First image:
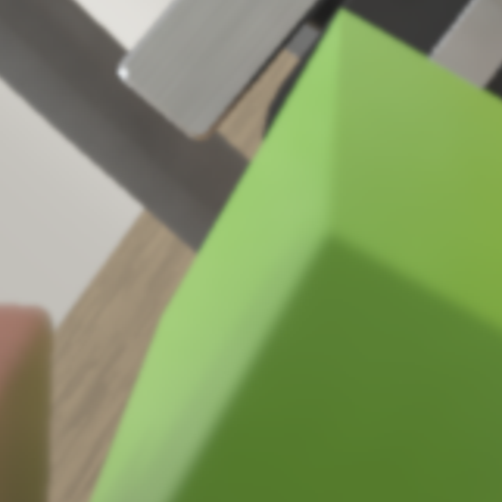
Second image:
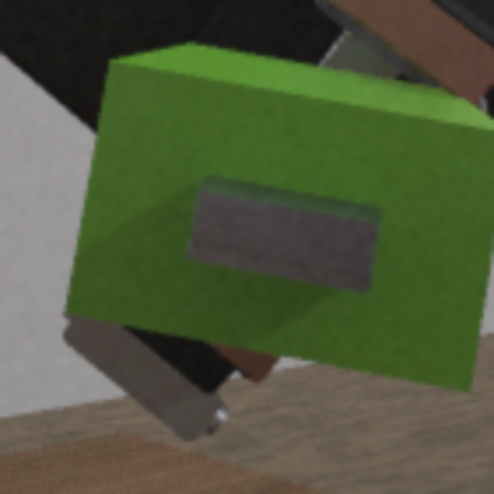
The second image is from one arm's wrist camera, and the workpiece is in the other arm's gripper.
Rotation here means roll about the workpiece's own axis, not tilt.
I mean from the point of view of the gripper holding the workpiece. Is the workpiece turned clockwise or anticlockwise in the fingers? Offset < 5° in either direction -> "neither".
Clockwise
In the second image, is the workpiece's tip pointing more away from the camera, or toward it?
Toward
